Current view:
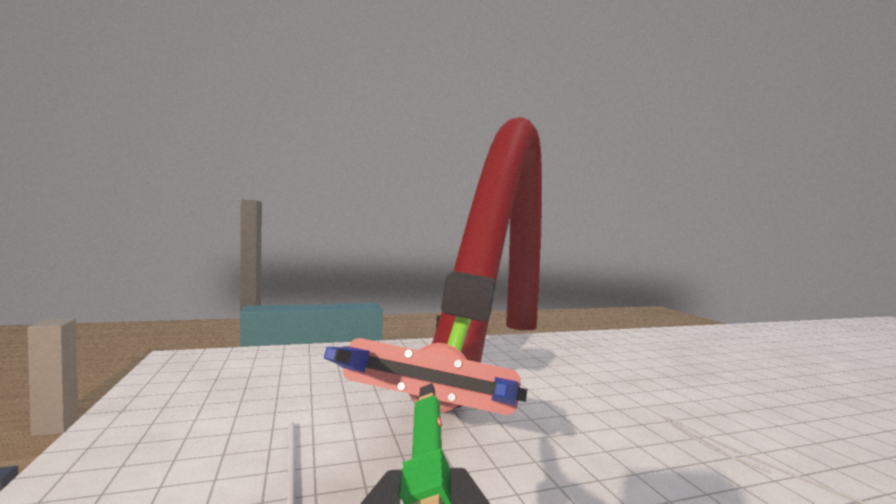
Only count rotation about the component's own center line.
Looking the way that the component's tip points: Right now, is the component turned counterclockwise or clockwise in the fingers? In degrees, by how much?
21° counterclockwise
